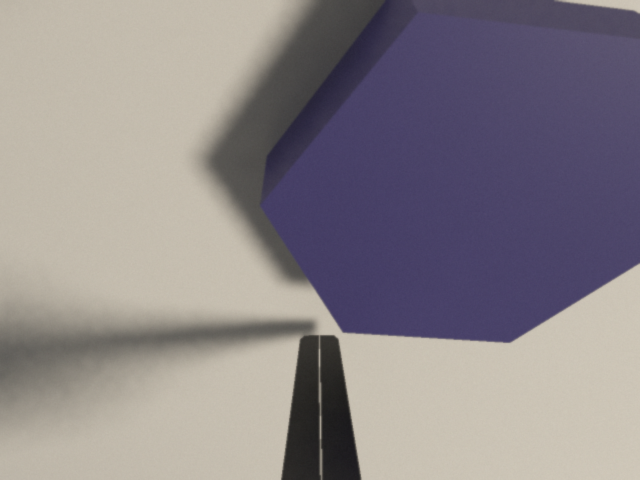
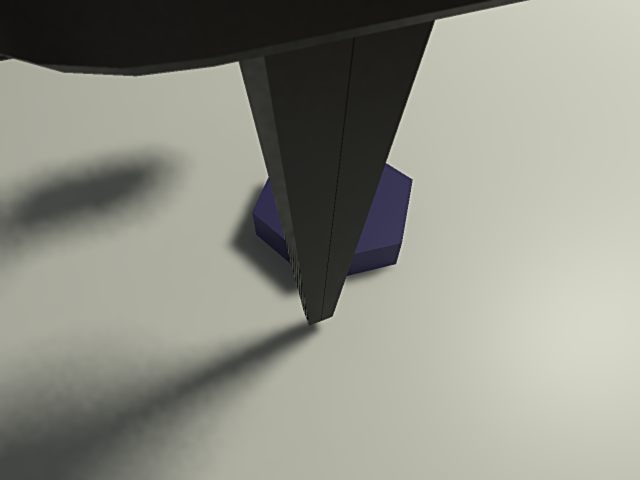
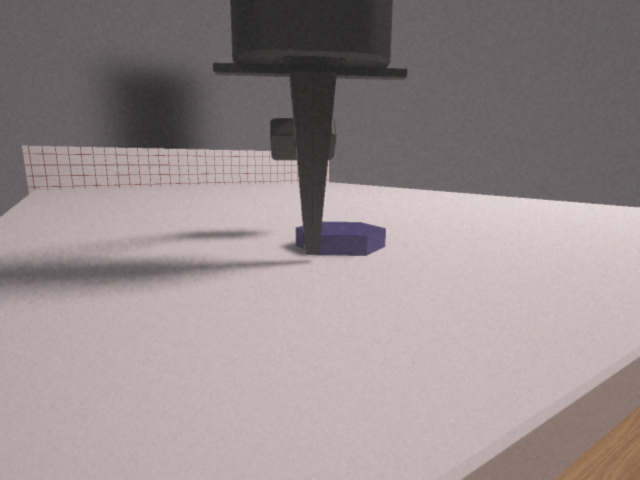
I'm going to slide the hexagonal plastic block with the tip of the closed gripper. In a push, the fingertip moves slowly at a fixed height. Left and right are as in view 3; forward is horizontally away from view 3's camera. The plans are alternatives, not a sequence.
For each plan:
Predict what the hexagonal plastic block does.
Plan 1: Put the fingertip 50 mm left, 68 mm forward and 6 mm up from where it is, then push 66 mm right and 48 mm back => It slides, and turns counterclockwise by about 20° (seen from above).
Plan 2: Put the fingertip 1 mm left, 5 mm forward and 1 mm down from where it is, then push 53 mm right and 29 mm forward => It slides, and turns counterclockwise by about 25° (seen from above).
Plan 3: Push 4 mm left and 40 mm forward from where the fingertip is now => It slides, and turns clockwise by about 25° (seen from above).
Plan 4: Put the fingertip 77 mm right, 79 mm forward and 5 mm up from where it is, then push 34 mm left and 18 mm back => It slides along with almost no turn.
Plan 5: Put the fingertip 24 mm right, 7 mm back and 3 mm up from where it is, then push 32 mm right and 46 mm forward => It slides, and turns counterclockwise by about 30° (seen from above).
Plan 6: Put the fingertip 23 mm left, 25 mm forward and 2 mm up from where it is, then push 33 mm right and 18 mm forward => It slides along with almost no turn.
